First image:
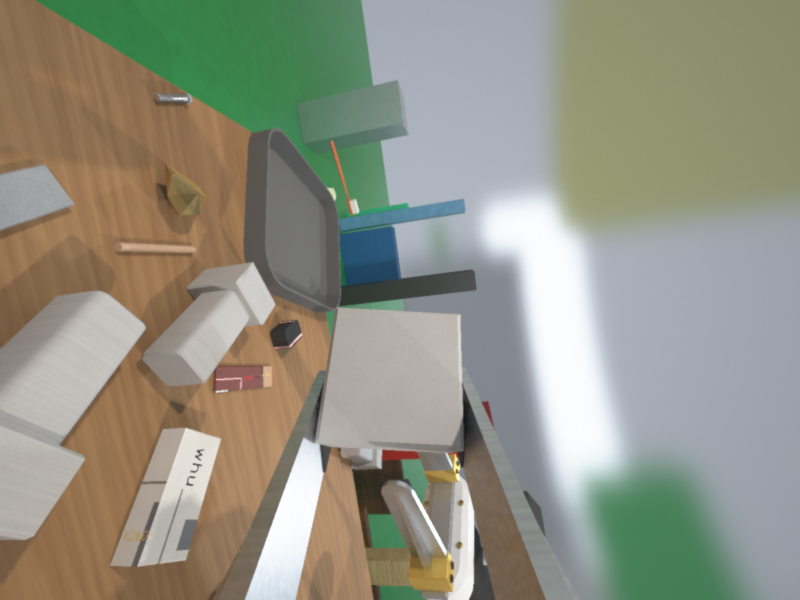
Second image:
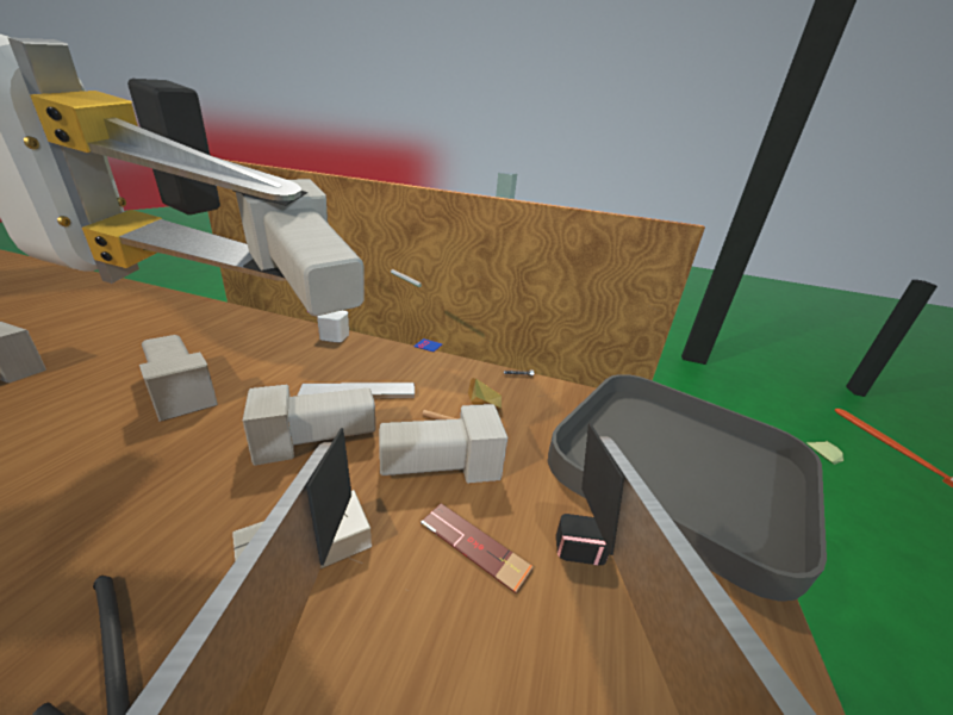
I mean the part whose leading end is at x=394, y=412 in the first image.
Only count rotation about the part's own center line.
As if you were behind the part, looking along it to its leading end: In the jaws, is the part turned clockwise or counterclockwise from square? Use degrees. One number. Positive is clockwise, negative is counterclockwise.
4
